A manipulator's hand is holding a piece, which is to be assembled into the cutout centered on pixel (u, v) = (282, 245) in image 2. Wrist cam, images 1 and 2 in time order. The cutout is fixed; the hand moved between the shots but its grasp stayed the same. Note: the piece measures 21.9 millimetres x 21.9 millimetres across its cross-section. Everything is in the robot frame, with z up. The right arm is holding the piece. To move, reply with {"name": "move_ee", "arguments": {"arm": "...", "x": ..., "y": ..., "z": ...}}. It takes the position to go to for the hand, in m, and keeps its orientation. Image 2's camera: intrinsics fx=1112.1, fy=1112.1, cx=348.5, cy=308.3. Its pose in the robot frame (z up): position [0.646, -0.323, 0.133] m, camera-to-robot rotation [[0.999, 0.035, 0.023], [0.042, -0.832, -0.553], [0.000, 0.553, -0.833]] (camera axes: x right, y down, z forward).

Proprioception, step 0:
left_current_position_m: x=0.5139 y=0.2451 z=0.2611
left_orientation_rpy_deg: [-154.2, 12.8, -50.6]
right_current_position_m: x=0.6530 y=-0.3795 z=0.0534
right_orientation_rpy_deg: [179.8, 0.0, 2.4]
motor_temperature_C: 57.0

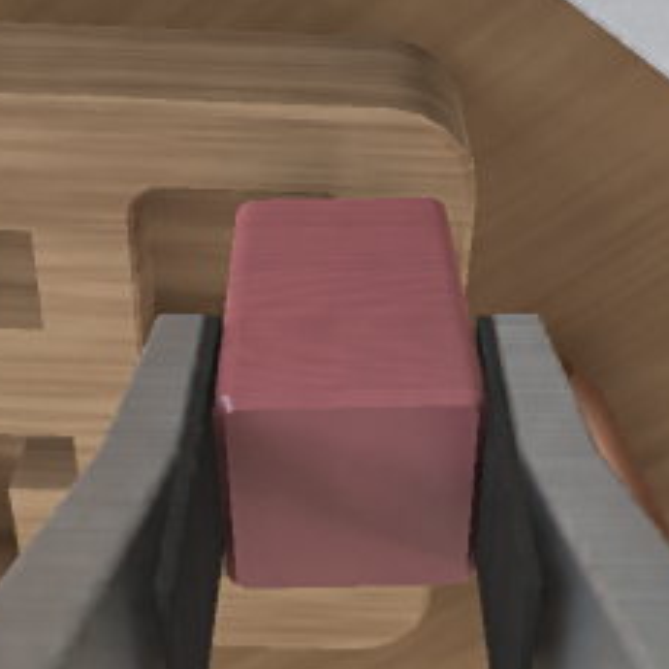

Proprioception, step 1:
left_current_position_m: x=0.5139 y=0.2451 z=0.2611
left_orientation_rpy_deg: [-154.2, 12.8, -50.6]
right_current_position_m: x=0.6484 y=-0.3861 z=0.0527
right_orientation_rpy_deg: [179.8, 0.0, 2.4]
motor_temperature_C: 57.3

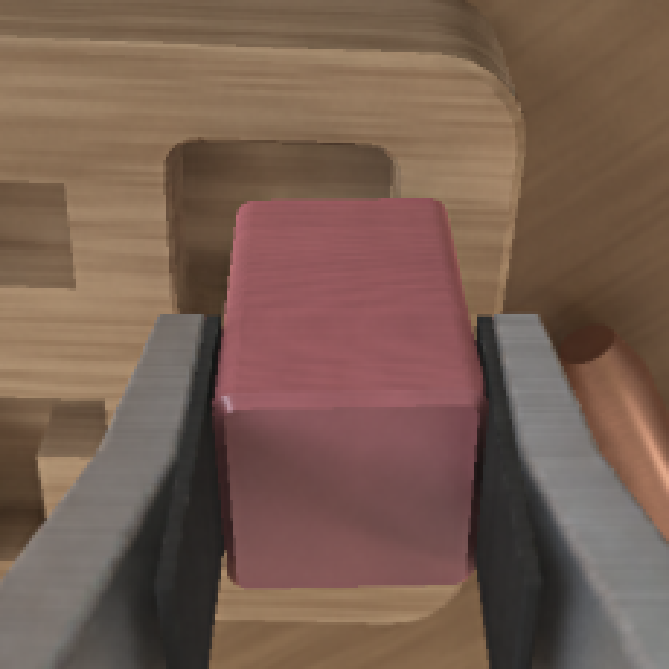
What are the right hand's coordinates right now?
x=0.6484 y=-0.3861 z=0.0527
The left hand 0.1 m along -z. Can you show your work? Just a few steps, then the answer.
Now at x=0.5139 y=0.2451 z=0.2611
Move by x=0.0000 y=0.0000 z=-0.1000
x: 0.5139 + 0.0000 = 0.5139
y: 0.2451 + 0.0000 = 0.2451
z: 0.2611 - 0.1000 = 0.1611
=> {"name": "move_ee", "arguments": {"arm": "left", "x": 0.5139, "y": 0.2451, "z": 0.1611}}
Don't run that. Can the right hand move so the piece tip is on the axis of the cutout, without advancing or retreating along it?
{"name": "move_ee", "arguments": {"arm": "right", "x": 0.6416, "y": -0.3860, "z": 0.0527}}
